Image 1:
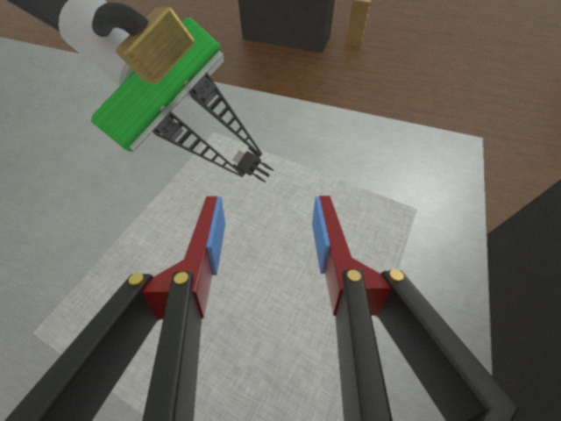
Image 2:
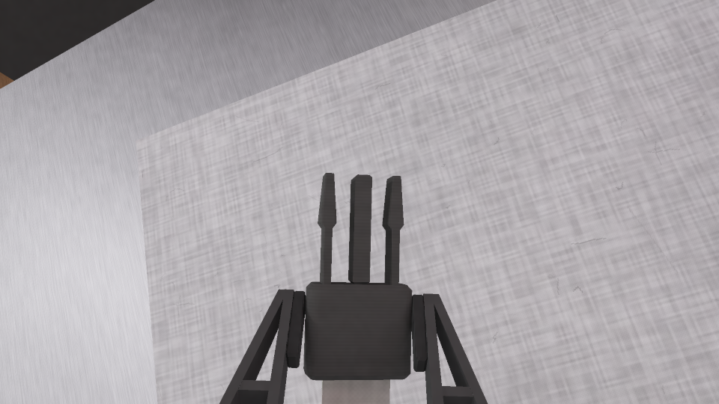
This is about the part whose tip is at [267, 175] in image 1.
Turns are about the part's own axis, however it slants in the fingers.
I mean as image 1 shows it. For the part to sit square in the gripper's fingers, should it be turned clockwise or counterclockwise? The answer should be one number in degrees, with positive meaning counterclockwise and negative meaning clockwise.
-9

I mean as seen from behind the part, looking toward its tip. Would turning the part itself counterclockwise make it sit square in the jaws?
Yes
